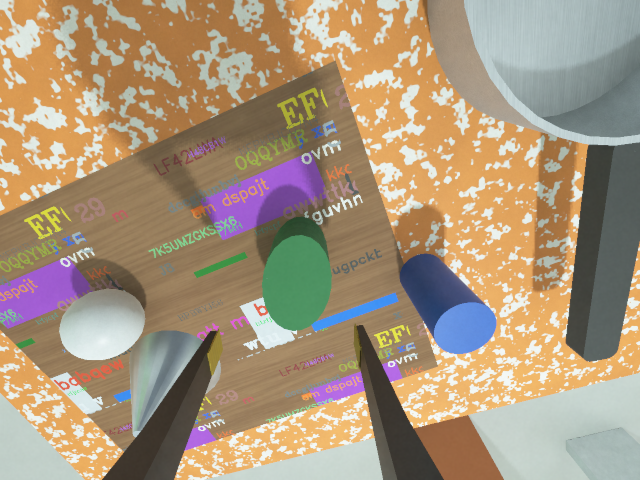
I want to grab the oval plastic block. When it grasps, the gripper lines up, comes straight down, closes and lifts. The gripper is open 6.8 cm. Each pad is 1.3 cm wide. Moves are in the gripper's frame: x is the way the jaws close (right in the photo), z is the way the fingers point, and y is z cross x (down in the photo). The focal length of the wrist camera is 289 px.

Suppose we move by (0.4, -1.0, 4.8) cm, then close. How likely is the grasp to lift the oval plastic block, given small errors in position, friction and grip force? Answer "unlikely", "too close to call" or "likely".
likely

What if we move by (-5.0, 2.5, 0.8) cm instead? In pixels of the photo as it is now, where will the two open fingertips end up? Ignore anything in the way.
(142, 368) and (263, 363)

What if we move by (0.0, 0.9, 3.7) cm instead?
(239, 312) and (345, 308)

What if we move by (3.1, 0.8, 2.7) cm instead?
(287, 317) and (397, 313)

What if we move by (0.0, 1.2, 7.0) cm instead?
(249, 288) and (339, 285)

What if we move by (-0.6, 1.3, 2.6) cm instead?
(227, 328) and (338, 323)

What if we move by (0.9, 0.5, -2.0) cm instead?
(230, 377) and (379, 370)

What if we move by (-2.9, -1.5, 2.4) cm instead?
(178, 290) and (298, 286)
